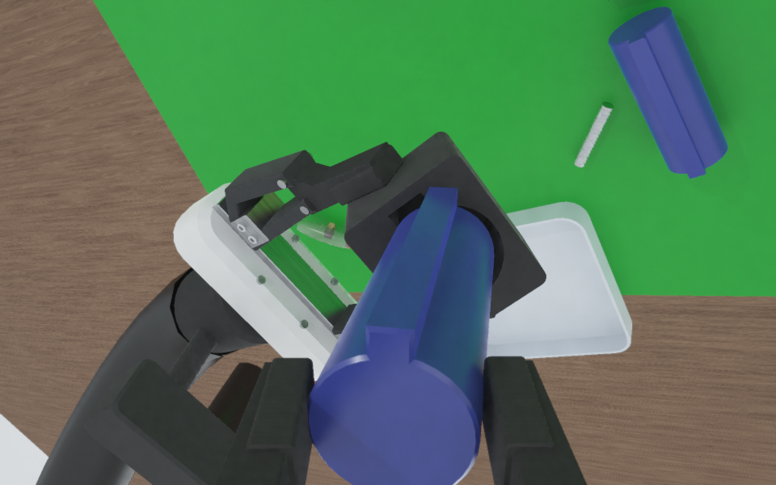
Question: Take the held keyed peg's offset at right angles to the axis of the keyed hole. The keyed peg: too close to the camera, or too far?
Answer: Too close

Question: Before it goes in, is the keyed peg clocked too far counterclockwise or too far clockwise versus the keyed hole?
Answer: clockwise

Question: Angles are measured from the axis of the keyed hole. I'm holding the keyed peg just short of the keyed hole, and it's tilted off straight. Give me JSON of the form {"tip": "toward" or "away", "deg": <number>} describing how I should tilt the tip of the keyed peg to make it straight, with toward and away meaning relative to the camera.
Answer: {"tip": "toward", "deg": 5}

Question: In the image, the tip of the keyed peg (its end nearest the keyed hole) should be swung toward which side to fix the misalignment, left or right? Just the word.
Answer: left

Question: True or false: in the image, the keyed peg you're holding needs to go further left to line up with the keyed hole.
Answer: False

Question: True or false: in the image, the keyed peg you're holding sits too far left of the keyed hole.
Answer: True
